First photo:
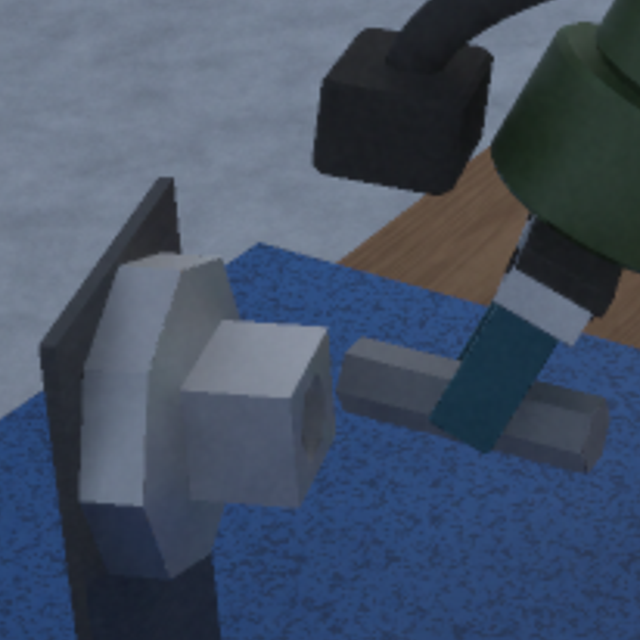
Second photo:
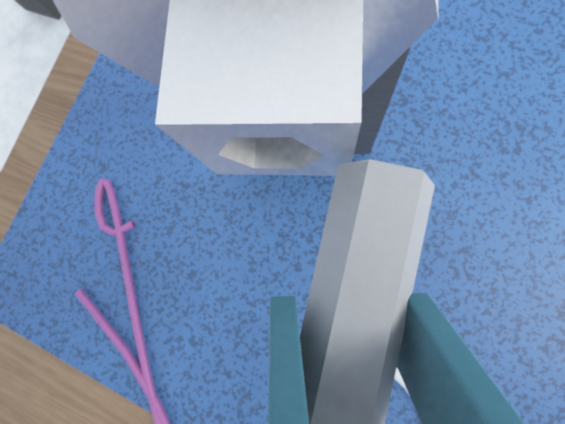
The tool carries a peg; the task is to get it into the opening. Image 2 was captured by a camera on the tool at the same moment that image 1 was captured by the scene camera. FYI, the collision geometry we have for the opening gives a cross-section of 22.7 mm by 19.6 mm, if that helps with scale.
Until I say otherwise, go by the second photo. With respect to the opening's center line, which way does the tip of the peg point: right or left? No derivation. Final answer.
Right
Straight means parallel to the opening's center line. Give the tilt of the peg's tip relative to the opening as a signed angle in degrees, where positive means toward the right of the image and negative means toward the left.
+10.7°
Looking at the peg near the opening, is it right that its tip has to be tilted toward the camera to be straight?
No
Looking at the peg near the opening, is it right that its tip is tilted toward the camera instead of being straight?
Yes
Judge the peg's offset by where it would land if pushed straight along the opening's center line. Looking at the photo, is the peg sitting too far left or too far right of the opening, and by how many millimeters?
Too far right, 23.9 mm
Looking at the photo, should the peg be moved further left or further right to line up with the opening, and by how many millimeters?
Further left, 23.9 mm
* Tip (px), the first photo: (351, 373)
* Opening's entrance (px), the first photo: (313, 416)
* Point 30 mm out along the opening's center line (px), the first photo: (431, 425)
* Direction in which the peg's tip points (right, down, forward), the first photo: [-0.92, -0.20, 0.33]
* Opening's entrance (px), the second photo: (270, 155)
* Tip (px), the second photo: (386, 173)
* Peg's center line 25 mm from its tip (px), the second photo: (359, 294)
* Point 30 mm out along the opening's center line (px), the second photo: (261, 302)
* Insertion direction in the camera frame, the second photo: [0.05, -0.99, 0.15]
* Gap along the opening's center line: 3.2 mm
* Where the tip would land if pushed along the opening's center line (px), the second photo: (386, 158)
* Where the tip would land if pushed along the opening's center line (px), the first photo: (339, 372)
